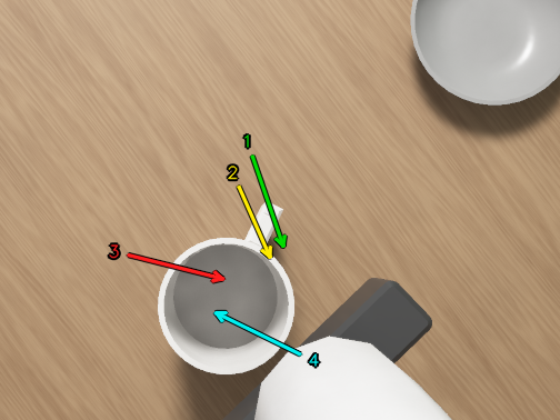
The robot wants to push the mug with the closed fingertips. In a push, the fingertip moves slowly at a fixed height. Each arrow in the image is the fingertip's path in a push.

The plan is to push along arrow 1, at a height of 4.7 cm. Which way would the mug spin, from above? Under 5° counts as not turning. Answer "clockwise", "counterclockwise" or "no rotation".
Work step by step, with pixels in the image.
The push goes from [252, 156] to [283, 246].
In the image, it goes mostly down.
The center of mass is at [229, 292].
The push's line passes right of the center of mass.
Pushing down, right of the center of mass, turns it clockwise.
Answer: clockwise
